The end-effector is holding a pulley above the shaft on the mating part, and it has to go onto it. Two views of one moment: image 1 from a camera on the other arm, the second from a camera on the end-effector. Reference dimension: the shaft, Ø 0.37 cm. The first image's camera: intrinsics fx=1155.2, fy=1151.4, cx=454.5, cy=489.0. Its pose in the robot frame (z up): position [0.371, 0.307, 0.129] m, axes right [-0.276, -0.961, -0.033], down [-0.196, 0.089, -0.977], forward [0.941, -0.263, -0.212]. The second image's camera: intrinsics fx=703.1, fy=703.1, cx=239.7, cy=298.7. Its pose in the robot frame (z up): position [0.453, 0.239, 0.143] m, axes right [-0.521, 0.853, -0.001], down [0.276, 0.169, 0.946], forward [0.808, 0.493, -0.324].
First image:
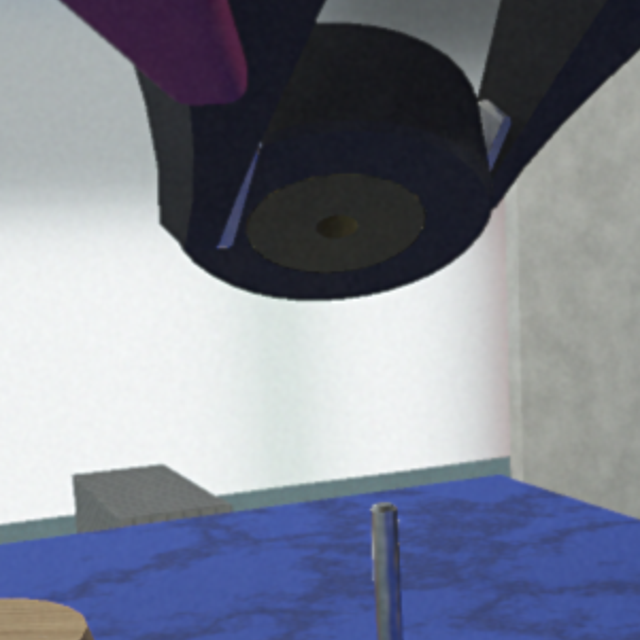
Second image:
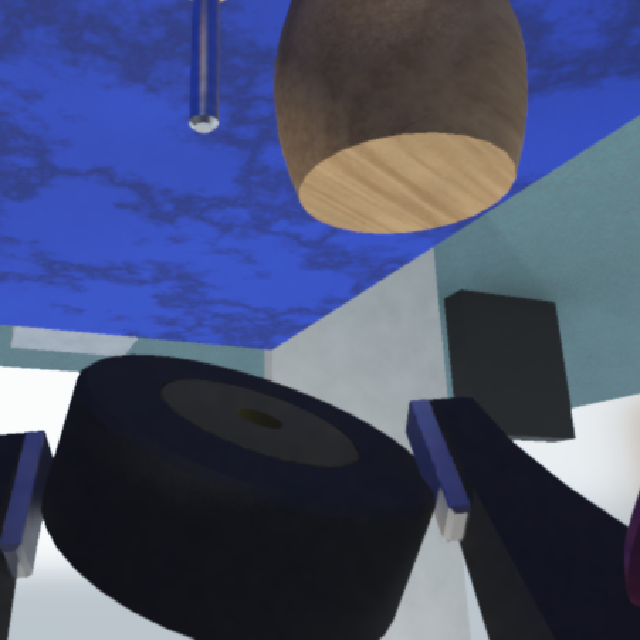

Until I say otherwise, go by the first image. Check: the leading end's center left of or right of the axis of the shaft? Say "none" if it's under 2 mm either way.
left
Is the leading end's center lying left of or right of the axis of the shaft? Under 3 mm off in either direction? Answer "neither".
left
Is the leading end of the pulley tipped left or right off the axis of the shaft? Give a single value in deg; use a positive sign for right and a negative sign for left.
+3.9
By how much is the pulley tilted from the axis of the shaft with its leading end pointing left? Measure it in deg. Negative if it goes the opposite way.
-3.9
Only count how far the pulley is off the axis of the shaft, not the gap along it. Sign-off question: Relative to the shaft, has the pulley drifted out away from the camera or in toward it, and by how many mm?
In toward the camera, 5.4 mm
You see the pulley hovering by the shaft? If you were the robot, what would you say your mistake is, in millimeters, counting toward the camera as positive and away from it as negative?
+5.4 mm
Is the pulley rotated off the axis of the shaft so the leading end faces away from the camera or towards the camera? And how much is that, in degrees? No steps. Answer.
towards, 31.2°
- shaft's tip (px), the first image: [383, 504]
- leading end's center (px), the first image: [336, 226]
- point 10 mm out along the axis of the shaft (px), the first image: [380, 431]
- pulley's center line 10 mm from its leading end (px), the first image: [328, 158]
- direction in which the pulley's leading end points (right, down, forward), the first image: [0.14, 0.94, -0.32]
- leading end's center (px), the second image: [259, 418]
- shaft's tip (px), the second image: [203, 128]
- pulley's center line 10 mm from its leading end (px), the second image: [232, 502]
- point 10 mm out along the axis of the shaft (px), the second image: [202, 199]
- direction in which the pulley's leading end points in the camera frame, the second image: [0.30, -0.95, -0.13]
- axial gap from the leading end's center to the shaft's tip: 36.9 mm
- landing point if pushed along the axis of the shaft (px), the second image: [257, 123]
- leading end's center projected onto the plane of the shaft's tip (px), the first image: [352, 514]
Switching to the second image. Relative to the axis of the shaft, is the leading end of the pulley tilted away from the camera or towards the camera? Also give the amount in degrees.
towards, 26.8°
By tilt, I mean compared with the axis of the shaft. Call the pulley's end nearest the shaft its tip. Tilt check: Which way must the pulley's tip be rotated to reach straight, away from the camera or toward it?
The tip must be rotated 26.8° away from the camera.
